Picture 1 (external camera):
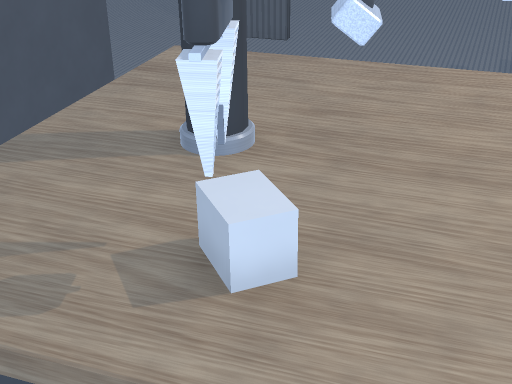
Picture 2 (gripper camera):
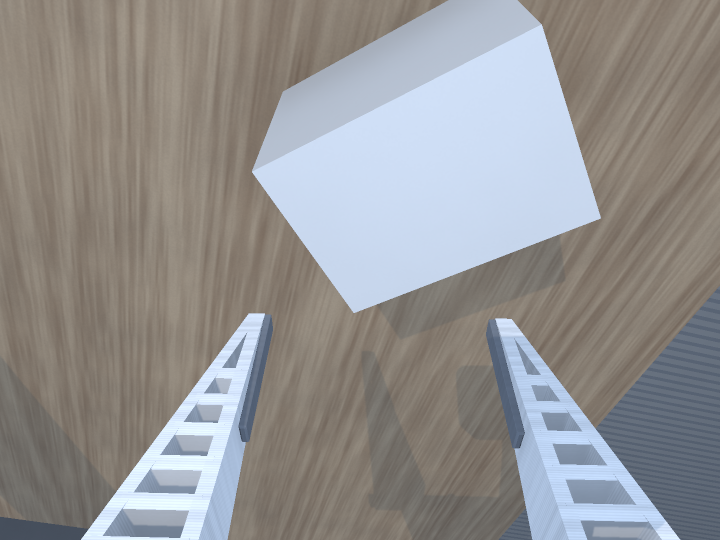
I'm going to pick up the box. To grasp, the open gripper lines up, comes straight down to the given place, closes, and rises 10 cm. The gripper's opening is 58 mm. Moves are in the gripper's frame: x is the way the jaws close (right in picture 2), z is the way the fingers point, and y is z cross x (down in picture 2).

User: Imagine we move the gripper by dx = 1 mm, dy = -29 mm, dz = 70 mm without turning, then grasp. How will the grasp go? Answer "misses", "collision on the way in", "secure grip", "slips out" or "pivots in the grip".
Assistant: collision on the way in

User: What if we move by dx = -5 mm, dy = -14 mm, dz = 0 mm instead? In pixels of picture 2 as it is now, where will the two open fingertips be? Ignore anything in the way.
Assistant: [246, 281] and [474, 286]

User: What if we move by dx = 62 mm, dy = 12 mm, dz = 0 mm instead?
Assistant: [493, 357] and [699, 361]
